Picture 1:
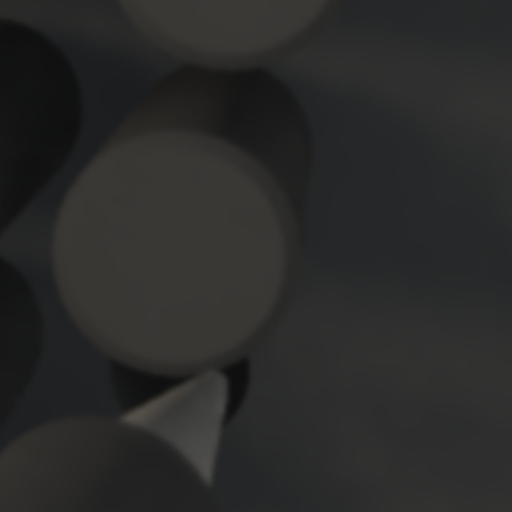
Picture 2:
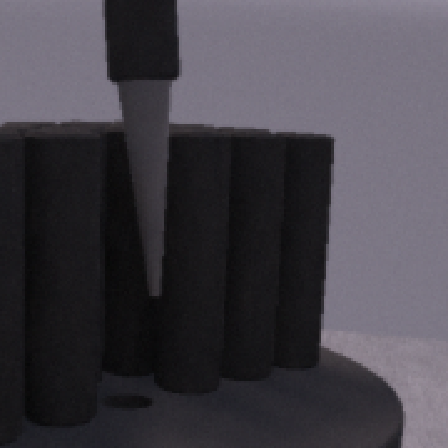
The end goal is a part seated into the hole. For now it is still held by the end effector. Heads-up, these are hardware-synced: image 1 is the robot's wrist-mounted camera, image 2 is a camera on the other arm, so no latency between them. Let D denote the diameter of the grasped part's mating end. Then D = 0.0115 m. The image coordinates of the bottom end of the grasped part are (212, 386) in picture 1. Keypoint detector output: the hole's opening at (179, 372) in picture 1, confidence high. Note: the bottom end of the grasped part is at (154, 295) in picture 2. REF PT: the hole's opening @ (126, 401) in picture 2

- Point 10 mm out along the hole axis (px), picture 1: (172, 396)
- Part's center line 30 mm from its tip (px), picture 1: (146, 476)
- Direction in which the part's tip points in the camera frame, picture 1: [0.24, -0.12, 0.96]
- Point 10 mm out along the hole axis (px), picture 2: (127, 358)
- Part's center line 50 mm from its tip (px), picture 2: (143, 67)
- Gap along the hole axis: 24 mm
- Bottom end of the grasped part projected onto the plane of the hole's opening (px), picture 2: (151, 401)
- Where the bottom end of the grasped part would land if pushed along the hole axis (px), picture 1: (226, 329)

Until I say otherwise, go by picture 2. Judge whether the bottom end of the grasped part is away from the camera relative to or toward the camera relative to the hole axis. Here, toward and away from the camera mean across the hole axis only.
Away

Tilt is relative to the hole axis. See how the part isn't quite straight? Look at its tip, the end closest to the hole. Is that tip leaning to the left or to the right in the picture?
Right

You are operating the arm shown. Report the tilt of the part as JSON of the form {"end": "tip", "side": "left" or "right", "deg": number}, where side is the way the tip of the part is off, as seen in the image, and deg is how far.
{"end": "tip", "side": "right", "deg": 4}

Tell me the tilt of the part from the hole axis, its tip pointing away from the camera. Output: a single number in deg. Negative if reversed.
-3

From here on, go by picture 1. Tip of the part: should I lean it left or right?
Left.
